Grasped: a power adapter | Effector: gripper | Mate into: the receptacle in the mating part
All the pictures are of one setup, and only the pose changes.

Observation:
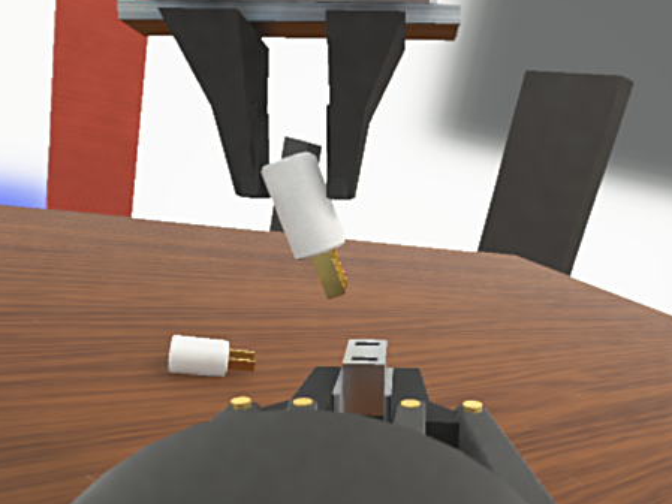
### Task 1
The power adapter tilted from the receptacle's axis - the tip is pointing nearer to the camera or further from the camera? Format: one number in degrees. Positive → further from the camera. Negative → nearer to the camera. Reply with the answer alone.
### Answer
-6

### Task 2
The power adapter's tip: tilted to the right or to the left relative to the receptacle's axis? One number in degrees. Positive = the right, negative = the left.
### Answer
20

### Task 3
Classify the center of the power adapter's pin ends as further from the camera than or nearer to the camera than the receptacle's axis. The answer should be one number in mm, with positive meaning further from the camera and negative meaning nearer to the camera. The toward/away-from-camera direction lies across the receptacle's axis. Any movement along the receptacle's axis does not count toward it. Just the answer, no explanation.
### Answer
27

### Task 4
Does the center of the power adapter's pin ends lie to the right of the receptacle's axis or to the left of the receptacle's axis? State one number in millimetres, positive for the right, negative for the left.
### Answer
-8
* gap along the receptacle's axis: 11 mm

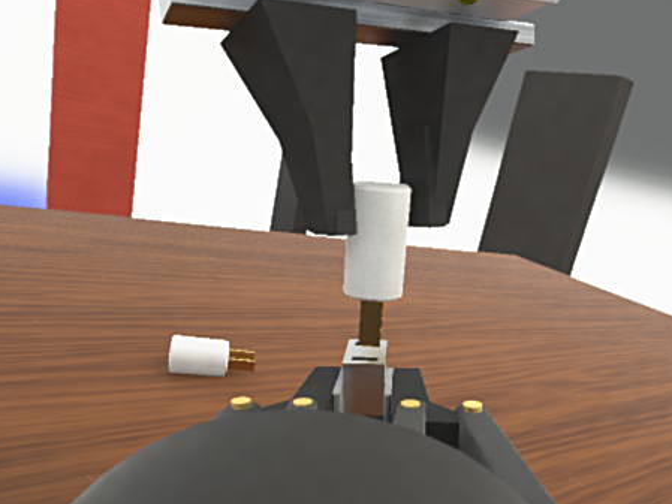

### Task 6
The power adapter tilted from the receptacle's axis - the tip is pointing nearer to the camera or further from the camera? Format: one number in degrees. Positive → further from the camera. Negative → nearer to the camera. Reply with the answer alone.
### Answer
0

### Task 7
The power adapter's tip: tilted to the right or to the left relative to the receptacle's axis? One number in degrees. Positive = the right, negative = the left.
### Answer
-4

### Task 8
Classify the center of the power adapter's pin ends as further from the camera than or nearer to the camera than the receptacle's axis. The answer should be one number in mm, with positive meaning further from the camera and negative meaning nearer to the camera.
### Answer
2

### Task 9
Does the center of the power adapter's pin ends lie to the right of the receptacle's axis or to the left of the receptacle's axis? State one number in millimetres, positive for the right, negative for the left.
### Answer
1
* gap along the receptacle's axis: 3 mm

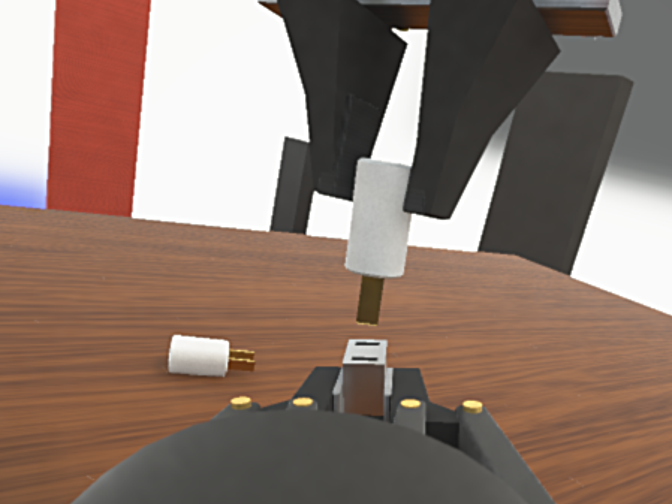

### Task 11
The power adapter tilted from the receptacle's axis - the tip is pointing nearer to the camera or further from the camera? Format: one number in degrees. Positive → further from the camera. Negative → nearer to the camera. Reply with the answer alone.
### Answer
-1

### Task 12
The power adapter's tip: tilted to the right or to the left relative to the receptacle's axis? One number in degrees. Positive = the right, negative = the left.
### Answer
-8

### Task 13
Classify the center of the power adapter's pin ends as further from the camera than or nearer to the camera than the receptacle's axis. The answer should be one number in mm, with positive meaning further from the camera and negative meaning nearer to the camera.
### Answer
3

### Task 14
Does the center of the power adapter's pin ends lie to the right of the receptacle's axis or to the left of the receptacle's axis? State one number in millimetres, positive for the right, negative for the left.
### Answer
1
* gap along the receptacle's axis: 9 mm

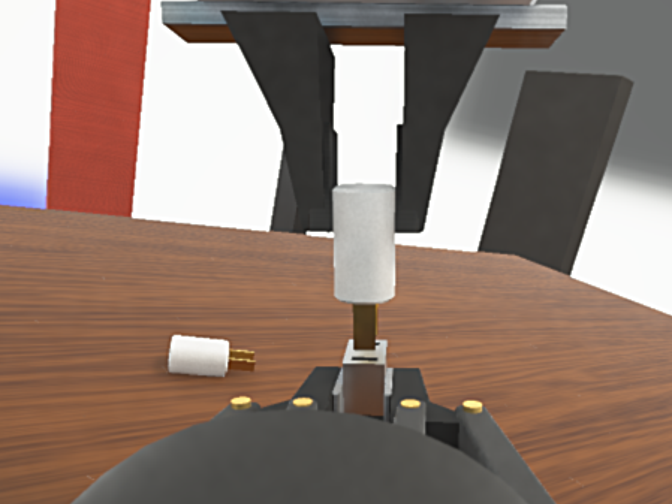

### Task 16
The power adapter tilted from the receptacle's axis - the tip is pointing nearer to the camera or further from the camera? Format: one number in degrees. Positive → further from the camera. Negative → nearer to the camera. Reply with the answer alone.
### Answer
0

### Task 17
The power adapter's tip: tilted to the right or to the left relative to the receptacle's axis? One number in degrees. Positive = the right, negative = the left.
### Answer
0

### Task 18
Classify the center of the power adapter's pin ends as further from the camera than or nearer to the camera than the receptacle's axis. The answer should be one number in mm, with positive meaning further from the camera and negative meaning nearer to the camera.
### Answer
0

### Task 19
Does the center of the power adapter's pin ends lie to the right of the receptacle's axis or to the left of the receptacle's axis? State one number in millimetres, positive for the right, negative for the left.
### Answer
0
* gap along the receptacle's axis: 3 mm

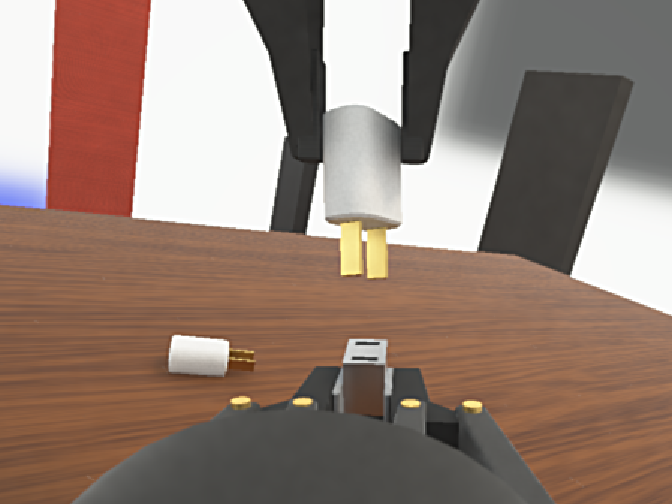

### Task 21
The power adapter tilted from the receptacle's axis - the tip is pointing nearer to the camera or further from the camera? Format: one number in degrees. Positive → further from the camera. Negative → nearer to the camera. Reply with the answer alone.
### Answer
-19

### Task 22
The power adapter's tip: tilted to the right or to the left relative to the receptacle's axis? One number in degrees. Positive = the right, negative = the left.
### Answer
1

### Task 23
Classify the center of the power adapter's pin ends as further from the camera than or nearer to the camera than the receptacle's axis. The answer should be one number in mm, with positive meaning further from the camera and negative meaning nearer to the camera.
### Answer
0

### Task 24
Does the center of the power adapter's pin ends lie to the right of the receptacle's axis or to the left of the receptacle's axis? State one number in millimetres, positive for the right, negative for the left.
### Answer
0
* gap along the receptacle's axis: 23 mm

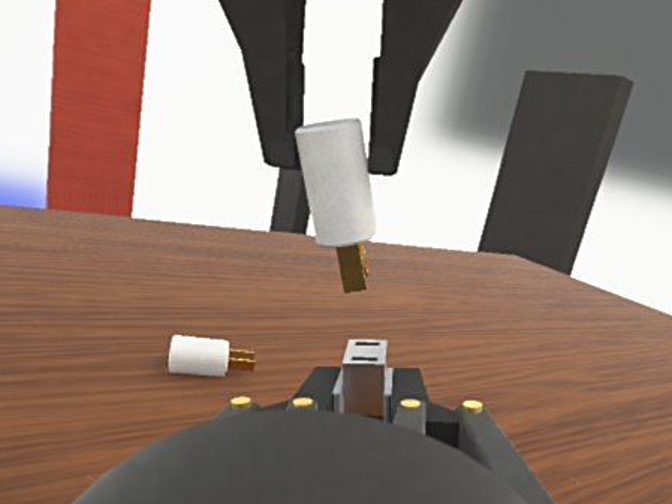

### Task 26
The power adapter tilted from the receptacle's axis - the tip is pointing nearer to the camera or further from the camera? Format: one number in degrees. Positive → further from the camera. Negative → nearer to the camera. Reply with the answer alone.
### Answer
5

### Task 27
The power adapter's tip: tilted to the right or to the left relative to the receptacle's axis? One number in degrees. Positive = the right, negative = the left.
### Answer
9

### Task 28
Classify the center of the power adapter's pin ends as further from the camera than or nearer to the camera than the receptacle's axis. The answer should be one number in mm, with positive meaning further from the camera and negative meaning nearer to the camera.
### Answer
3

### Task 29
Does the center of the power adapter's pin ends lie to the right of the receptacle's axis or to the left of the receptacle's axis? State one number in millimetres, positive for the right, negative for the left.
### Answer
-3
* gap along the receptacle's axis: 20 mm

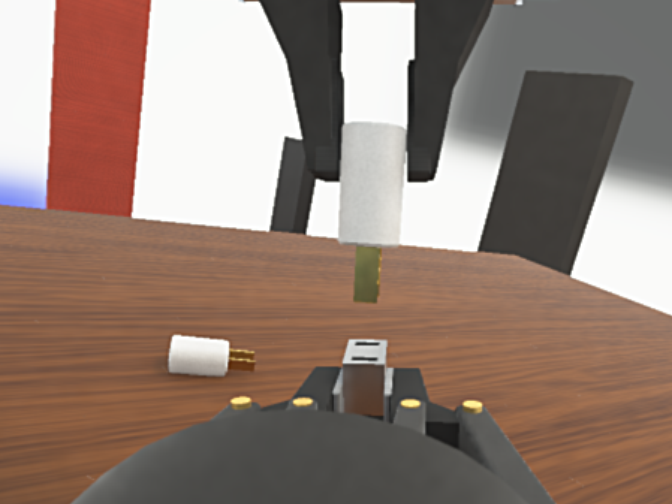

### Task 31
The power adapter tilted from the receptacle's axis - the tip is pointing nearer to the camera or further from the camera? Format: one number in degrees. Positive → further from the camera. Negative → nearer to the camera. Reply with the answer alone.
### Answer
-8

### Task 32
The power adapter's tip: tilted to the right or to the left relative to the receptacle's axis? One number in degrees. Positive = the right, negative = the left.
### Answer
-3

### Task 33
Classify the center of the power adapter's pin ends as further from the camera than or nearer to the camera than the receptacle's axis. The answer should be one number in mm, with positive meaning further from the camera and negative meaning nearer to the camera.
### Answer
-7

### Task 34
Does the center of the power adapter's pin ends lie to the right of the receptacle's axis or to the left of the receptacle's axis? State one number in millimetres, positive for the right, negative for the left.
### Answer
0
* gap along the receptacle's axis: 18 mm

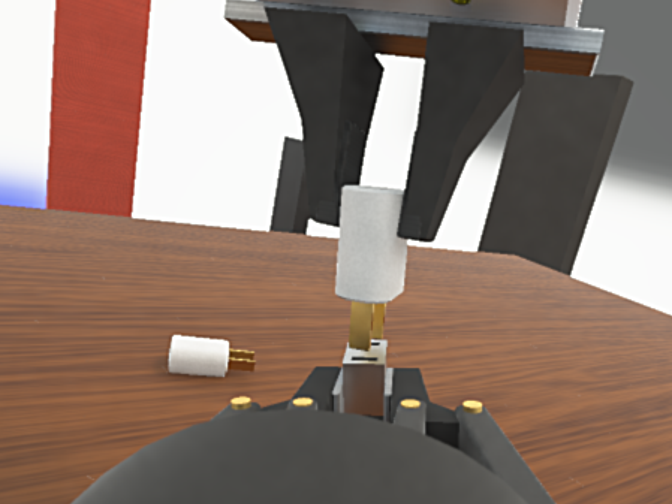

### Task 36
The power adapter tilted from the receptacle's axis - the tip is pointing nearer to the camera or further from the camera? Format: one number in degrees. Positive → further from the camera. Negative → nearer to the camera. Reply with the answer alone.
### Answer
-2

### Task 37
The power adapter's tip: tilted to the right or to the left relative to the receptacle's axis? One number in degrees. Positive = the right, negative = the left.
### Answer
-5

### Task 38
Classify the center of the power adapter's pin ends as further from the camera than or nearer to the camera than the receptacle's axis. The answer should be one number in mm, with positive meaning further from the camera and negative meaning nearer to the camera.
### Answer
0

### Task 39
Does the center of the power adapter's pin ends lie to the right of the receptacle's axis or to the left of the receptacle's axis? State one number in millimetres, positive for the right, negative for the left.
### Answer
0
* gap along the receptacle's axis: 2 mm
